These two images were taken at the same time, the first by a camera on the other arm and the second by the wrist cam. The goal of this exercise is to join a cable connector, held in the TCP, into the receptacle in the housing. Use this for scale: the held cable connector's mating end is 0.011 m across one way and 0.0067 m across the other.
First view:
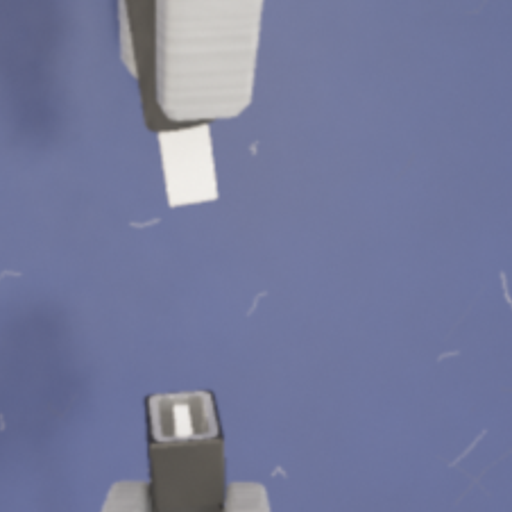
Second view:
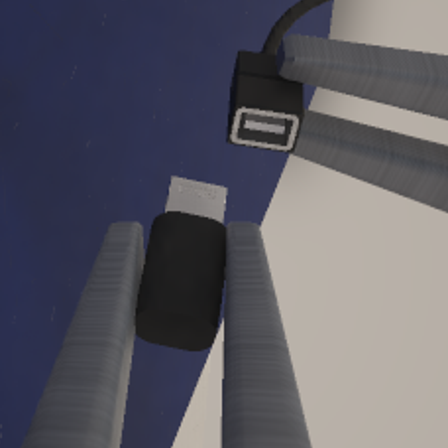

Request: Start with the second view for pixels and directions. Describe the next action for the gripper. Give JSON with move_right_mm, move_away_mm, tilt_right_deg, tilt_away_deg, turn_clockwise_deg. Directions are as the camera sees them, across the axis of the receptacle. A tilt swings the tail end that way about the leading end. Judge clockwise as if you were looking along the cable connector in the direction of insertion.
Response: {"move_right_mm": 13.2, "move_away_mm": 5.2, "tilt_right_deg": 2, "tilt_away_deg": -6, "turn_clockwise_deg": -3}

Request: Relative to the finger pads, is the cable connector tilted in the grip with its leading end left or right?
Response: Right

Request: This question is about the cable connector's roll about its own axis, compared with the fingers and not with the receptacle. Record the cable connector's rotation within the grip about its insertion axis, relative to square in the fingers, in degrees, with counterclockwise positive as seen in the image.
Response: -13°

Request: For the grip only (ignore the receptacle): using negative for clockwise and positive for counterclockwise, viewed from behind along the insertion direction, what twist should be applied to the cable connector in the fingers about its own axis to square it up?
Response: 13°
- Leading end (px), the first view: (191, 190)
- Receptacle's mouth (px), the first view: (182, 415)
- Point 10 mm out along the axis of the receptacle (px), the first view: (180, 357)
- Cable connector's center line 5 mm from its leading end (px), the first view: (187, 156)
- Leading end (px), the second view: (196, 192)
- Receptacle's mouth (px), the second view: (264, 129)
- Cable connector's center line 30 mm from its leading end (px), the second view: (177, 313)
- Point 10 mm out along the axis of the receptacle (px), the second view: (263, 156)
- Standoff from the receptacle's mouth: 29.9 mm
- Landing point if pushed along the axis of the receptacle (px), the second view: (205, 106)
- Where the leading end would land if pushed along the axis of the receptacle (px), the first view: (197, 371)
